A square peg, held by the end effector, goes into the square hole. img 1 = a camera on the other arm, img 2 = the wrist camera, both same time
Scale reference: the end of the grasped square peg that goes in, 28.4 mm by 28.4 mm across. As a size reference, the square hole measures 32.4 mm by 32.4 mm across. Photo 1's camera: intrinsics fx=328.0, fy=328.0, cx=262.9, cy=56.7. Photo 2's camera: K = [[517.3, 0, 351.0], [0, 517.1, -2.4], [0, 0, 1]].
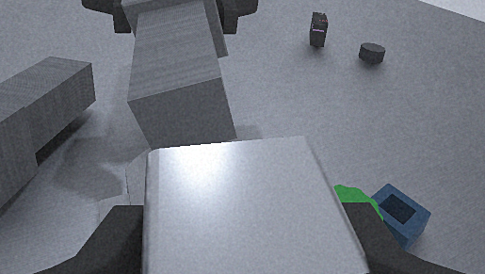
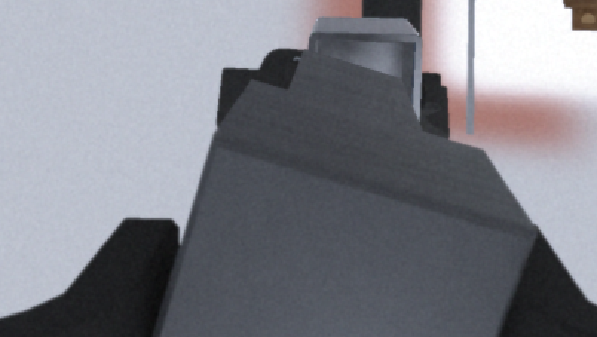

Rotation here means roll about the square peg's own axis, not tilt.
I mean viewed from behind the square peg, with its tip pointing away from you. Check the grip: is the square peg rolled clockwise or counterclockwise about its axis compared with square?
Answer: Clockwise

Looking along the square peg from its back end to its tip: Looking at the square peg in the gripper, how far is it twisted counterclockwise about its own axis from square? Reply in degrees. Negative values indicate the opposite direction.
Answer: -16

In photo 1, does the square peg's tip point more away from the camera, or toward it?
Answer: Toward

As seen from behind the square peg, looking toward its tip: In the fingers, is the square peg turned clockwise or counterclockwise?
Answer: Clockwise

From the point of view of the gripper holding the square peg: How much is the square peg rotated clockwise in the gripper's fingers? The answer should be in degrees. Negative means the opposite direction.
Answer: +16
